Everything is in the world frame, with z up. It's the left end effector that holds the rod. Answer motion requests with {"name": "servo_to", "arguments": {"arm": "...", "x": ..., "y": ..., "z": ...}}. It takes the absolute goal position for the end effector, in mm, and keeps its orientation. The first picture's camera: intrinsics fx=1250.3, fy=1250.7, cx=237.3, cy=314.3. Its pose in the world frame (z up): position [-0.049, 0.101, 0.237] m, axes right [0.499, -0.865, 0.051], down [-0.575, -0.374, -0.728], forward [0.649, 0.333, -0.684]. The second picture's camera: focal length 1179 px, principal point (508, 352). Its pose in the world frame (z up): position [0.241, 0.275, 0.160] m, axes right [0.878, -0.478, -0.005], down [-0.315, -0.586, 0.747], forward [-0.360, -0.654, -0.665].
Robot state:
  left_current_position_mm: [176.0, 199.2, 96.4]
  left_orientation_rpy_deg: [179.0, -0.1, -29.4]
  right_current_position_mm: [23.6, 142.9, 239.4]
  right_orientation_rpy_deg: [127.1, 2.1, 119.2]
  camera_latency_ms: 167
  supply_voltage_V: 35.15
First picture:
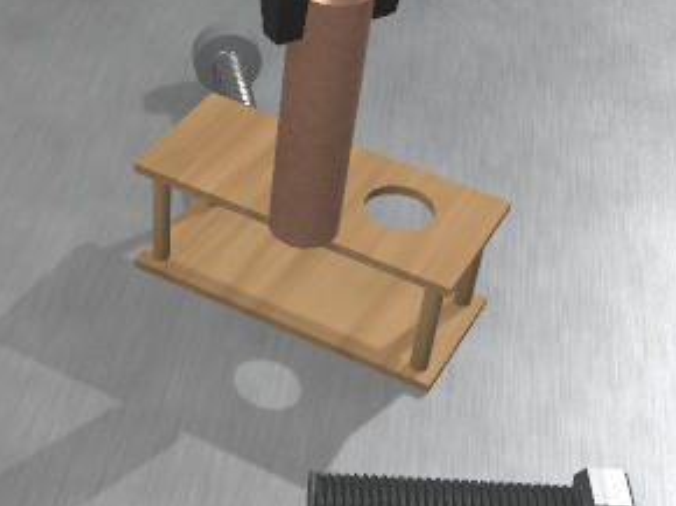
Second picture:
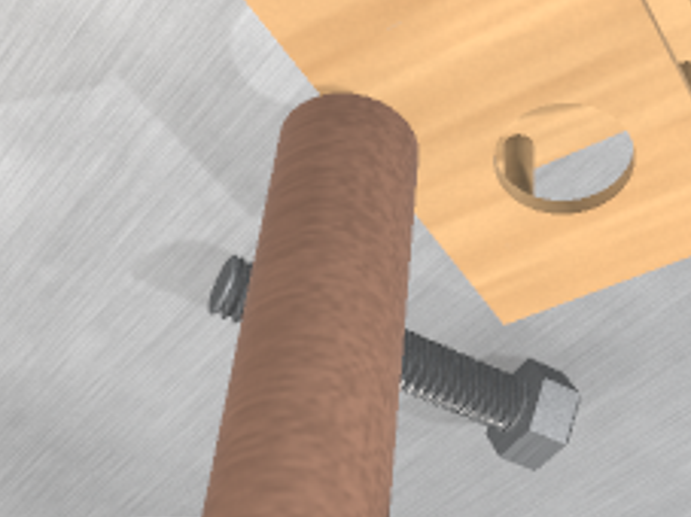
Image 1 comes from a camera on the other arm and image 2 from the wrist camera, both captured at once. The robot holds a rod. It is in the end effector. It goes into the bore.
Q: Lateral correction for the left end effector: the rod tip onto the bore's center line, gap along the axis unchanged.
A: {"name": "servo_to", "arguments": {"arm": "left", "x": 198.7, "y": 182.7, "z": 96.4}}
